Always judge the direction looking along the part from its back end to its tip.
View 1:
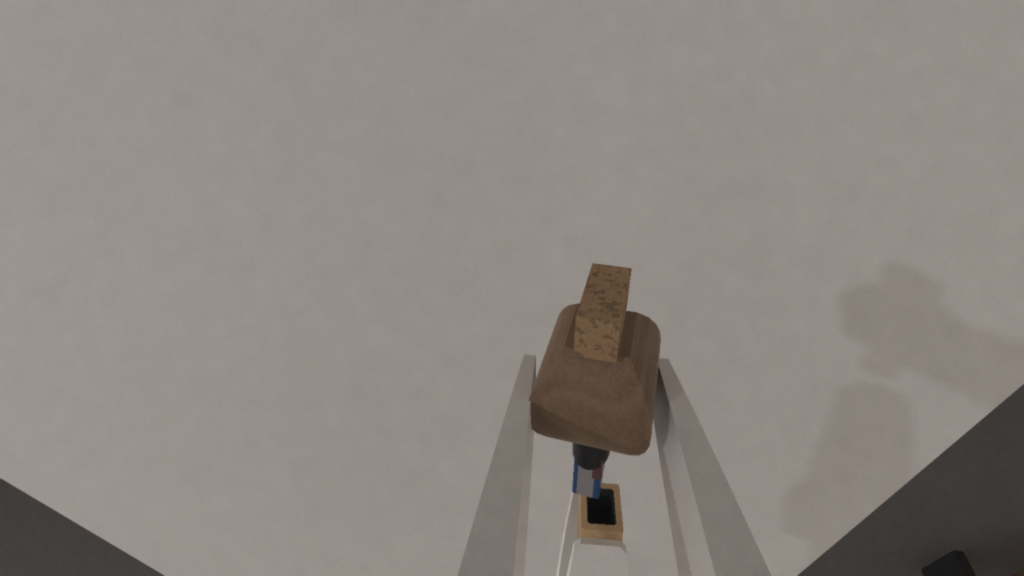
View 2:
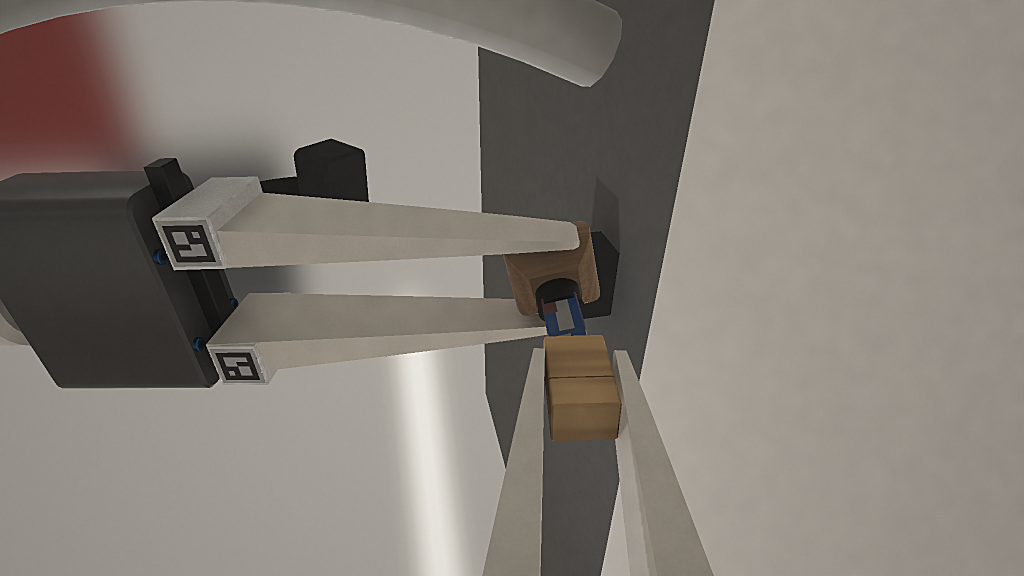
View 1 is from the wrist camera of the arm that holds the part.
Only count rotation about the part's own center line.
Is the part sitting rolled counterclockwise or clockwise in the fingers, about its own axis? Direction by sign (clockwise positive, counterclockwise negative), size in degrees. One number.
+11
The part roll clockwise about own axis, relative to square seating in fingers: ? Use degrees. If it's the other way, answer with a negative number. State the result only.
+11
